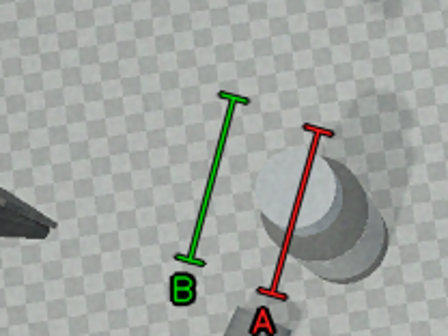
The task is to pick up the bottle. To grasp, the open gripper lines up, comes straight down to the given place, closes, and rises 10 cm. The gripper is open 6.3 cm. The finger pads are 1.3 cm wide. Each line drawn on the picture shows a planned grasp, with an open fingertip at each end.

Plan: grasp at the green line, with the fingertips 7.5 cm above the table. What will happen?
The fingers miss it, and close on air.
